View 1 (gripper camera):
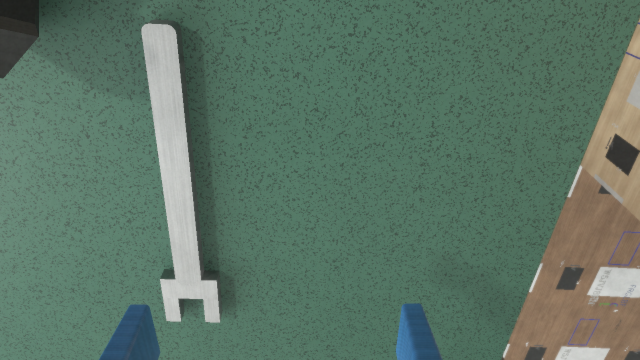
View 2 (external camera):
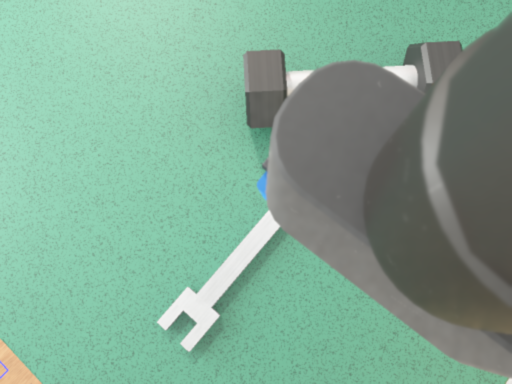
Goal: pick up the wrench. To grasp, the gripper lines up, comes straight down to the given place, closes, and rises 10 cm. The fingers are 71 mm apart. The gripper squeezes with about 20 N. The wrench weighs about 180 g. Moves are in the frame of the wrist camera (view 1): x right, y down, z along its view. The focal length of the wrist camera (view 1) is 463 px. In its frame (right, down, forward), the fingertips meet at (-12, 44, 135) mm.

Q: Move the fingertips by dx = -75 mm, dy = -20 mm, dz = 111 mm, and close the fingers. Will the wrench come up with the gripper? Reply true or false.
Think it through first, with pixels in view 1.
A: Open fingertips: (87, 223) and (222, 223)
Their height above the table: 3 mm
Way in: clear.
The fingers overlap it by 5 mm from their tips.
Width at the pads: 14 mm
Once gripped, the pads press on it head-on.
Weight: about 180 g
Center of mass: (182, 208), 10 mm horizontally from the middle of where it's gripped
The pads can hold that.
Answer: true
